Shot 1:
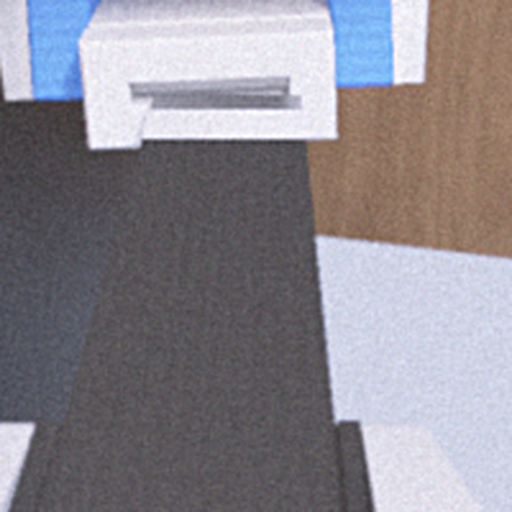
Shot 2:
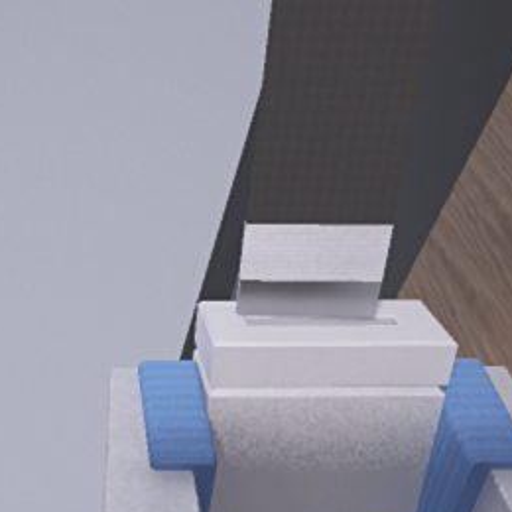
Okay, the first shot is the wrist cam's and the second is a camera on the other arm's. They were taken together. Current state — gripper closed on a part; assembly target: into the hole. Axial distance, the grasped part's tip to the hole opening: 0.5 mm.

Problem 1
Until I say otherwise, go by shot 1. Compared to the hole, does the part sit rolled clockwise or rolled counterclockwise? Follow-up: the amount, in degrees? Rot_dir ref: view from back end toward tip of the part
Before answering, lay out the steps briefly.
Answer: Across its tip, its midline runs from [153, 99] to [301, 99]
Matched to the hole, that would run from [153, 103] to [301, 96]
So it's rolled about 3° clockwise
Answer: clockwise, 3°

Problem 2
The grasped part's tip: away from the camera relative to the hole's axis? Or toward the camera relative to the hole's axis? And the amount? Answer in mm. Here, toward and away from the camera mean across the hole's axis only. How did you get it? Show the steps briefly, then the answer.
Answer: Shot 1: tip at [227, 99], hole at [208, 92]
Shot 2: tip at [304, 313], hole at [322, 320]
Let g be the gap along the axis, d the offset away from shot 1's camera, and s the offset to the right in shot 1
s ≈ 1.9 mm
In shot 1 it looks 0.5 mm out along the axis: 0.37 g + 0.93 d - 0.02 s = 0.5
In shot 2 it looks 0.5 mm out along the axis: 0.92 g + 0.39 d - 0.06 s = 0.5
Solving: g = 0.5 mm, d = 0.4 mm
Answer: away, 0.4 mm
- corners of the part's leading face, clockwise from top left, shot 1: [153, 95], [301, 95], [301, 104], [153, 104]
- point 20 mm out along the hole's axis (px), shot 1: [196, 183]
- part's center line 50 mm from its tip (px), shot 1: [195, 466]
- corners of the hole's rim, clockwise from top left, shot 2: [246, 316], [393, 315], [400, 324], [250, 325]
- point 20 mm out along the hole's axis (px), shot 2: [354, 131]
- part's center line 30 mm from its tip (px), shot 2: [351, 12]
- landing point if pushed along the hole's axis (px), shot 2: [303, 317]
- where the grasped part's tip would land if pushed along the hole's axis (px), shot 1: [227, 98]
